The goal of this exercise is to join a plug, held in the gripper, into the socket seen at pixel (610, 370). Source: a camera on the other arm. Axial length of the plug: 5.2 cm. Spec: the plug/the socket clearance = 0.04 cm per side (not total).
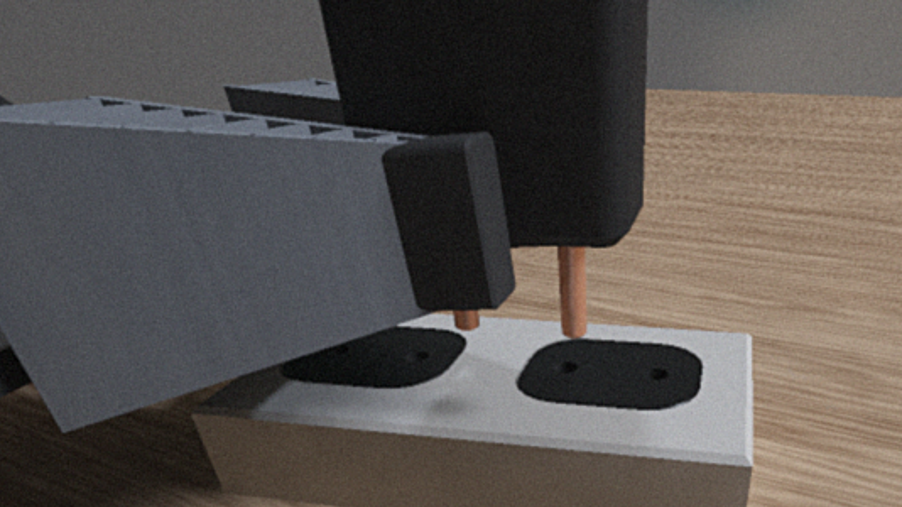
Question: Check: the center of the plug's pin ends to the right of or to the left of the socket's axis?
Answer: left

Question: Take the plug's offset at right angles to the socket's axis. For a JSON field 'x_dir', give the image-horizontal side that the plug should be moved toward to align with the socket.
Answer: right

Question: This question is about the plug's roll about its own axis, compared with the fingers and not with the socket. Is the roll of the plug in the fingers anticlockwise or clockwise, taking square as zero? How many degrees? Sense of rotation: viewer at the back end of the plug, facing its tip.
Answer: 0 degrees

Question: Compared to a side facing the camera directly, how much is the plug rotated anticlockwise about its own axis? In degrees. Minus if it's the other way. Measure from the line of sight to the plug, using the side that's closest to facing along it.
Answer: -18

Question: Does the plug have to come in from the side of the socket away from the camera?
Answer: No

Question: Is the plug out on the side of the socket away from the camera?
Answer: No
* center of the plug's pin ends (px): (520, 330)
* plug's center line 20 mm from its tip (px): (509, 209)
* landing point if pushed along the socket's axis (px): (527, 414)
